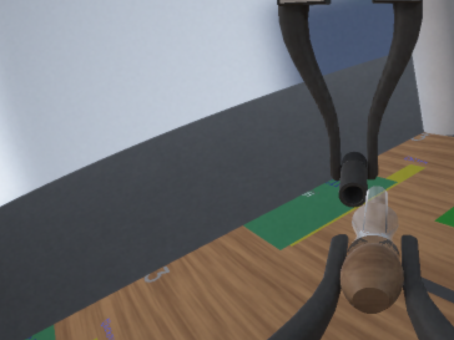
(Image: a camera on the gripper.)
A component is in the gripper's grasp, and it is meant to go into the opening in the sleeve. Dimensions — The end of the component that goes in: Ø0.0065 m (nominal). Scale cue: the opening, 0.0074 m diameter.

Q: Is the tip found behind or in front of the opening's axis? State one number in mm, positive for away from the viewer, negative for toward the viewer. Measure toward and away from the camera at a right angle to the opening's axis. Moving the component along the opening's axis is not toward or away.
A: -9.2
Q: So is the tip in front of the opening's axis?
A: Yes
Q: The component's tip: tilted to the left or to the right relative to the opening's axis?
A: Right
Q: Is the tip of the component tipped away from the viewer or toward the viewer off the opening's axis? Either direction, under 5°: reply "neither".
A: neither
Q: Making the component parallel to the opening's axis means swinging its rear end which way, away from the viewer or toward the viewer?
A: Away
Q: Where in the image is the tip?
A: (377, 194)
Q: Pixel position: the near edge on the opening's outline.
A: (353, 186)
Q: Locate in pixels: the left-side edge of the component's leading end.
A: (366, 194)
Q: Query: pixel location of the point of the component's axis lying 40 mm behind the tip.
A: (372, 277)
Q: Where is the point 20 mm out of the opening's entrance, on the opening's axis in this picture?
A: (352, 228)
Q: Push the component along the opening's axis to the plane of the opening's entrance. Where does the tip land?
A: (375, 172)
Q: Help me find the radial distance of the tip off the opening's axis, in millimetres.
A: 12.1 mm
